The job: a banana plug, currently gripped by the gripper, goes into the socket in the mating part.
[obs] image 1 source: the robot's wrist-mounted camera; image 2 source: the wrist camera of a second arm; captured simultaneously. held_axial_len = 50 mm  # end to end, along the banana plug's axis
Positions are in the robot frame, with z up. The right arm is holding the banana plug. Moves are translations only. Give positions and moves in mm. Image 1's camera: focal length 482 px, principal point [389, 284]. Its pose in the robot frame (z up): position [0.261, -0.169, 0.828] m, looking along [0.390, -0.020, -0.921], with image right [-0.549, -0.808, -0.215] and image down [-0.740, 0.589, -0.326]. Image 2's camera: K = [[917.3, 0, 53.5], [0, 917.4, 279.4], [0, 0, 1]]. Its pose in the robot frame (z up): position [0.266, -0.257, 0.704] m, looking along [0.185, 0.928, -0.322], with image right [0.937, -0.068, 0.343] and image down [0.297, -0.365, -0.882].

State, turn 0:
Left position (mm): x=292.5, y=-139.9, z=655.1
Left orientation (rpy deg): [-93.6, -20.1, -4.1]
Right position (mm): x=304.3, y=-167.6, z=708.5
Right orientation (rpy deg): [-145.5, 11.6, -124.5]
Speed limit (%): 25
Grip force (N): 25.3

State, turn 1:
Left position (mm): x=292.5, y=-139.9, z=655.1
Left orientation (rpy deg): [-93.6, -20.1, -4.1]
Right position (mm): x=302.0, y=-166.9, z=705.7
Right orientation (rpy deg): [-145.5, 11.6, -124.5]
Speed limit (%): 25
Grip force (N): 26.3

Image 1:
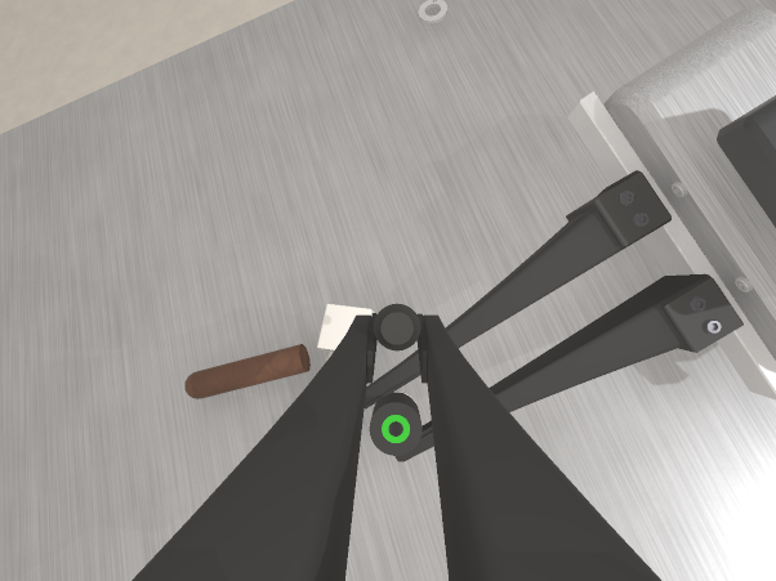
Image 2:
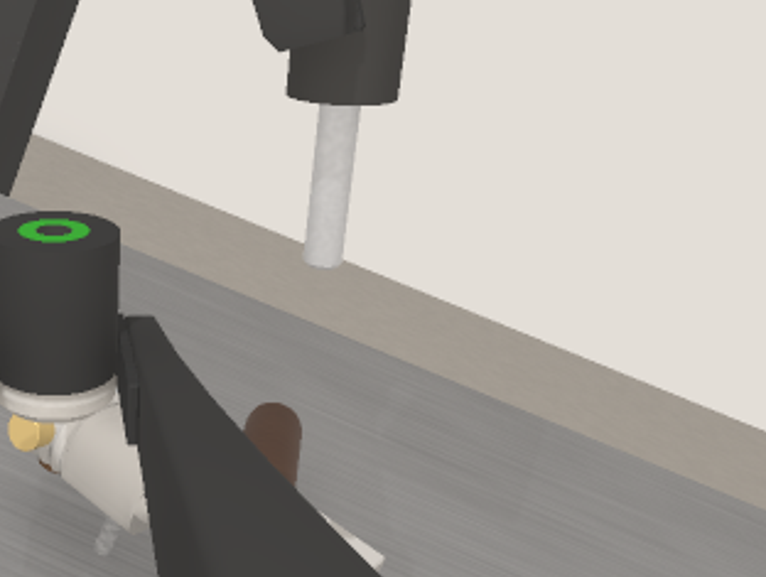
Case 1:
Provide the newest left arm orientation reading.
[-93.6, -20.1, -4.1]
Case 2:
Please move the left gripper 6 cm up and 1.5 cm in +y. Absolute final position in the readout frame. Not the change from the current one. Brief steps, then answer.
Now at x=292.5, y=-139.9, z=655.1
Move by x=0.0, y=15.0, z=60.0
x: 292.5 + 0.0 = 292.5
y: -139.9 + 15.0 = -124.9
z: 655.1 + 60.0 = 715.1
So: x=292.5, y=-124.9, z=715.1
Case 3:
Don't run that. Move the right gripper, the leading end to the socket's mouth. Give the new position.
x=277.2, y=-146.5, z=694.3
